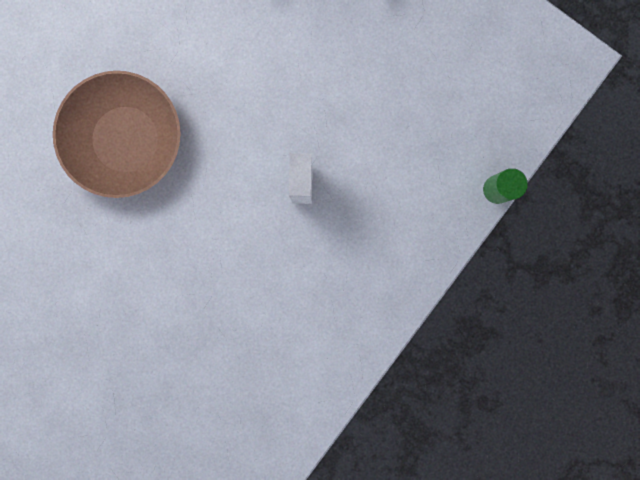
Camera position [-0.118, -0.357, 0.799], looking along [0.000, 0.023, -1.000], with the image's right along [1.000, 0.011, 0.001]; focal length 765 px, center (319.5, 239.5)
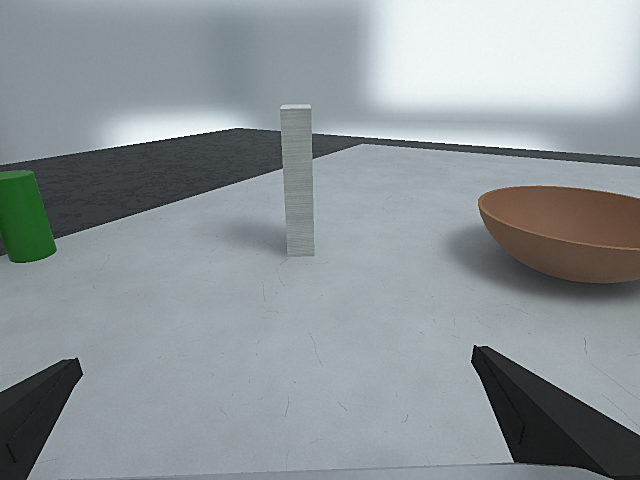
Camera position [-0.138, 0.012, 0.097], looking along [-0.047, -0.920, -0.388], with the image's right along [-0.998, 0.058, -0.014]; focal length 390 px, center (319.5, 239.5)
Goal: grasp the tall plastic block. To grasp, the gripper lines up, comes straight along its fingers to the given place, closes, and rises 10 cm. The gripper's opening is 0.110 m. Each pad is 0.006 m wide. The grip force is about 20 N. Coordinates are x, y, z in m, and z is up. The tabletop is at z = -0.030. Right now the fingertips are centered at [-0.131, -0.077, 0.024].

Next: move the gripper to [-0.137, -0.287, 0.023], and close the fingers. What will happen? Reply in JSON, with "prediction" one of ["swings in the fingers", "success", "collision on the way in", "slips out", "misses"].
{"prediction": "success"}

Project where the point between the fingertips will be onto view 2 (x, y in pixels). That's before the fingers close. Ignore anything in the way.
[298, 180]

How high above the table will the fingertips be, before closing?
0.053 m

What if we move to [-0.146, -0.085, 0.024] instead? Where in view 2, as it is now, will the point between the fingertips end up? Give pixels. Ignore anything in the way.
[332, 340]

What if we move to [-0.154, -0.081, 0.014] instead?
[357, 373]

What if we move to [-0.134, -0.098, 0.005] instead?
[294, 361]

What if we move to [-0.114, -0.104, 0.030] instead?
[230, 292]
